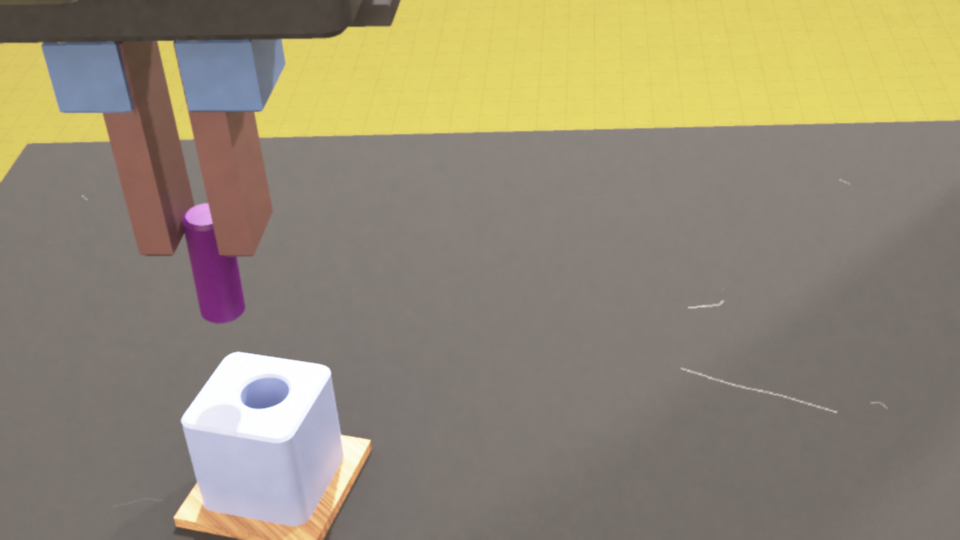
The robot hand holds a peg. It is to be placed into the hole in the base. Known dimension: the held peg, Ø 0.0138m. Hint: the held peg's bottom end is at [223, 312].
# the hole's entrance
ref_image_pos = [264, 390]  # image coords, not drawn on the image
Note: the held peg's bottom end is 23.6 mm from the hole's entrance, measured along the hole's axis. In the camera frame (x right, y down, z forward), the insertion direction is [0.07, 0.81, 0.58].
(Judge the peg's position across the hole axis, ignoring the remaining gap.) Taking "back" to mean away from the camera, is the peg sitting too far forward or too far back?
too far back
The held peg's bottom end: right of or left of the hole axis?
Left
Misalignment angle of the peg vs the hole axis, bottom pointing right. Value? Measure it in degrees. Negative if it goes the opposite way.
-1.6
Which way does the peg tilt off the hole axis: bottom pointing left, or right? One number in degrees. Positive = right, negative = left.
-1.6
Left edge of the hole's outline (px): [239, 396]
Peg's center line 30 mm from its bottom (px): [208, 232]
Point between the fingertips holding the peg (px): [208, 237]
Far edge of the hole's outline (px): [260, 375]
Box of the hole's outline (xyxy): [239, 375, 288, 407]
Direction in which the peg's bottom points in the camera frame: [0.03, 0.80, 0.60]
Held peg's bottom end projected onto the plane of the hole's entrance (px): [236, 370]
